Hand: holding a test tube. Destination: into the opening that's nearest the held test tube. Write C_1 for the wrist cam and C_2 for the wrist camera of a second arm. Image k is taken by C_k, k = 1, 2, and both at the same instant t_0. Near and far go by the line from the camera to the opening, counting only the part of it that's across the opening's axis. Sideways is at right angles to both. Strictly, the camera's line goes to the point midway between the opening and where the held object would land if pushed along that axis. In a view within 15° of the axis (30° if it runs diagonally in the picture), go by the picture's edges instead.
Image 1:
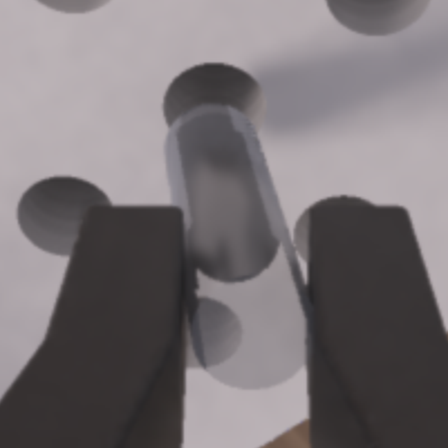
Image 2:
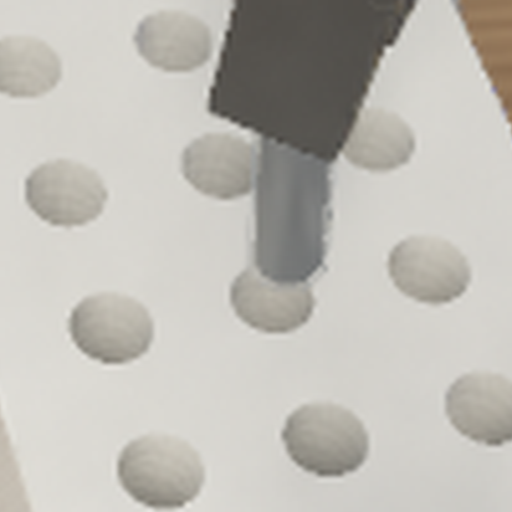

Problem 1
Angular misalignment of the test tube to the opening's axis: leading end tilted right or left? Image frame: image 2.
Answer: right

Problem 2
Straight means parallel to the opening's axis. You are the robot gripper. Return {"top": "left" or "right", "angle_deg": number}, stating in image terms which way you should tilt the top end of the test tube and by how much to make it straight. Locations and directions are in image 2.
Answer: {"top": "right", "angle_deg": 13}

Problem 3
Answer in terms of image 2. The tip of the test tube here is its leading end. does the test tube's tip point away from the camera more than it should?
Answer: no

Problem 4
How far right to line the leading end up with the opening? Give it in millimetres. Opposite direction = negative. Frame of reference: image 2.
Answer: 0
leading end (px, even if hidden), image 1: (211, 147)
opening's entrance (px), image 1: (214, 108)
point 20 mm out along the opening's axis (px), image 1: (211, 203)
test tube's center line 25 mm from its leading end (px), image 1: (229, 226)
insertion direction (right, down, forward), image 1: [0.00, -0.61, 0.79]
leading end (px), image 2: (287, 267)
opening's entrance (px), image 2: (272, 298)
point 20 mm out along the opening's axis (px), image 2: (305, 210)
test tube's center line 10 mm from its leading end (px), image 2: (290, 212)
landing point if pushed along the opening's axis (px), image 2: (274, 300)
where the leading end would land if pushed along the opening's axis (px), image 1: (212, 111)
